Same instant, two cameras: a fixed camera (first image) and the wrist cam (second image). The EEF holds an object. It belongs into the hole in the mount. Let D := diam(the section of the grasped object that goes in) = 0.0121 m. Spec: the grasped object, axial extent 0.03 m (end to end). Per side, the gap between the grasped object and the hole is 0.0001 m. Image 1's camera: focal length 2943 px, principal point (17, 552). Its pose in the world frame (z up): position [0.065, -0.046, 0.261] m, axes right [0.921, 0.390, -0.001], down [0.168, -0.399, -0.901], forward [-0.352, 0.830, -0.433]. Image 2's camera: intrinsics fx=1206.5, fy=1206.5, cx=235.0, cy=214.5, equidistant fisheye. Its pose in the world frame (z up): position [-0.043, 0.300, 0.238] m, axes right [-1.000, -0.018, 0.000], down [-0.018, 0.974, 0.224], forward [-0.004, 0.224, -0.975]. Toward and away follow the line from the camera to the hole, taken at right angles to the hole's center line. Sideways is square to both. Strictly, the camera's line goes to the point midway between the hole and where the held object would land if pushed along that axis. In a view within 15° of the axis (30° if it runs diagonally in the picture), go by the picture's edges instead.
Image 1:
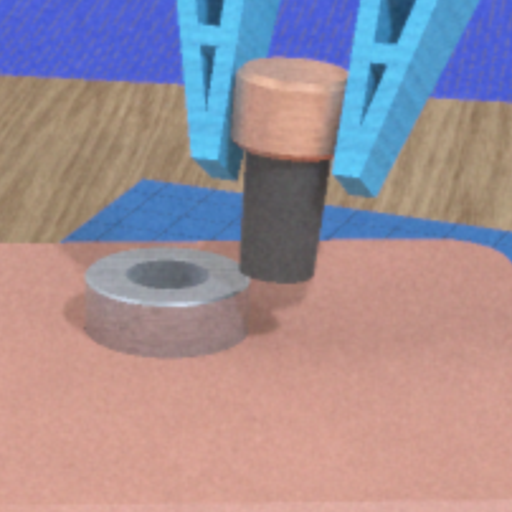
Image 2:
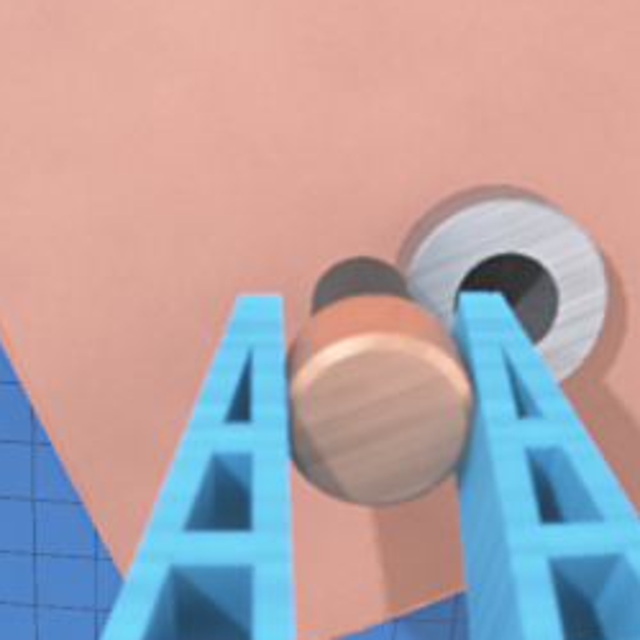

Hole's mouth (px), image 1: (167, 274)
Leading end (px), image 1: (276, 272)
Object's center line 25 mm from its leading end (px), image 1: (293, 103)
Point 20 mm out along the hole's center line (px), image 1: (170, 144)
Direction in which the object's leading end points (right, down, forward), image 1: [-0.07, 0.92, 0.39]
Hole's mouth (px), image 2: (506, 305)
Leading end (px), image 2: (361, 303)
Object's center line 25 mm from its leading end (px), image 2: (376, 404)
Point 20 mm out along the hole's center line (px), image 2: (550, 365)
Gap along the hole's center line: 3.1 mm
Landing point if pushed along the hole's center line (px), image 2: (358, 295)
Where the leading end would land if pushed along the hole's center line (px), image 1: (275, 292)
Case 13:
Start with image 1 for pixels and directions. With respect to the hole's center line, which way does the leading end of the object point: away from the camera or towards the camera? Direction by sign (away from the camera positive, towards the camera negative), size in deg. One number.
-3.1
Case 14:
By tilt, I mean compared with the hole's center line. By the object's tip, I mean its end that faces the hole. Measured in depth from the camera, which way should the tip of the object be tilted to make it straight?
Away from the camera
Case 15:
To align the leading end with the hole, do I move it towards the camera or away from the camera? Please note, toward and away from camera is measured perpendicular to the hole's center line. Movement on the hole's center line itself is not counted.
Away
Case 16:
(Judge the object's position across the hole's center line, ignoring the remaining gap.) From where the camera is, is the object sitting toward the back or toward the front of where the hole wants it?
front
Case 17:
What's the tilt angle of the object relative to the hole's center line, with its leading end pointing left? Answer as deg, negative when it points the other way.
3.6
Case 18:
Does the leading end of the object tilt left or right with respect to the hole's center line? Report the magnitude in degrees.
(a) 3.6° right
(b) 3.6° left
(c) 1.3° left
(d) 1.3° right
b
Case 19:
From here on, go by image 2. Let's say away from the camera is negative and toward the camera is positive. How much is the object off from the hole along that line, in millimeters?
+9.5 mm
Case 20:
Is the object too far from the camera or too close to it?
Too close to the camera, by 9.5 mm.
